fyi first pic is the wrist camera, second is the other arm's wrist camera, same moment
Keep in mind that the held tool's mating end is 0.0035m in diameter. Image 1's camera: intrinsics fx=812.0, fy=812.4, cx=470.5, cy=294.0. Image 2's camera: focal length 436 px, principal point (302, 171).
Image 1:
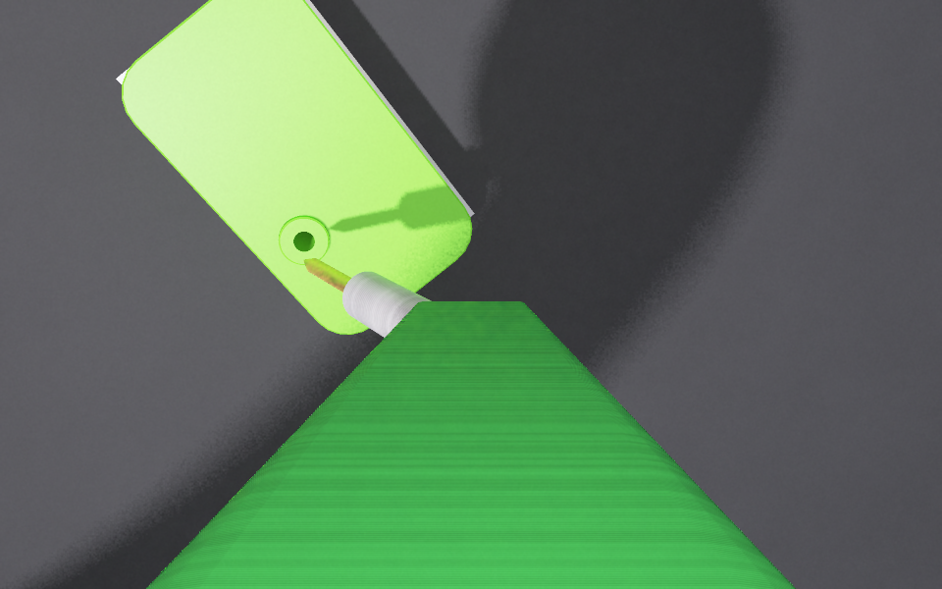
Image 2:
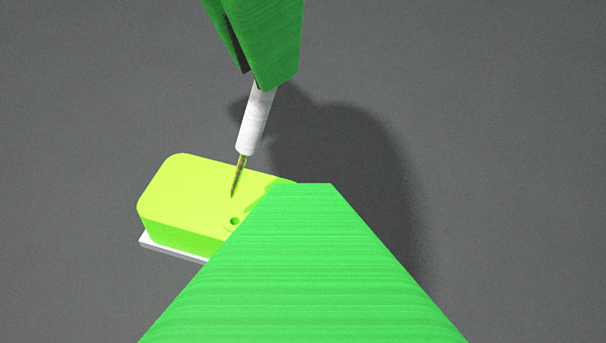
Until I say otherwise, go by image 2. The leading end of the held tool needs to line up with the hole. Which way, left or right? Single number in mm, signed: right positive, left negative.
0.3
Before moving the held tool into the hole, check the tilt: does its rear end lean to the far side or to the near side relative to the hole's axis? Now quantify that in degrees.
far side, 10 deg
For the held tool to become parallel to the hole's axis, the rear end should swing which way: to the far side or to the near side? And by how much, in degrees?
near side, 10 deg
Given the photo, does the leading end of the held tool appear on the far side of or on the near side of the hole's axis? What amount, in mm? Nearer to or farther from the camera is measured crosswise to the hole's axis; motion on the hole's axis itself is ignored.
far side, 0.6 mm
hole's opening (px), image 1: (304, 241)
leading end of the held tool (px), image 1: (304, 260)
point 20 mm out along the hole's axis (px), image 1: (304, 264)
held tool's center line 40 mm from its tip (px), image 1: (385, 306)
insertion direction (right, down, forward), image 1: [-0.20, -0.32, 0.93]
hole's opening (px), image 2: (234, 221)
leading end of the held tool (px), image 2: (230, 199)
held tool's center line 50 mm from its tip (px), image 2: (256, 114)
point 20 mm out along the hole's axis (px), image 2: (231, 198)
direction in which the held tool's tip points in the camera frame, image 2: [-0.32, 0.77, 0.56]
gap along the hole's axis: 19.0 mm
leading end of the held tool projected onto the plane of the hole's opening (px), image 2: (234, 220)
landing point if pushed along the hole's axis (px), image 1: (304, 239)
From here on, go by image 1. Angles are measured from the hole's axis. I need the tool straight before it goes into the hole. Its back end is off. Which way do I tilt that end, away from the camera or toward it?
Away from the camera.
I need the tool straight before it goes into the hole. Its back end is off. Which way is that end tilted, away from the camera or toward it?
Toward the camera.
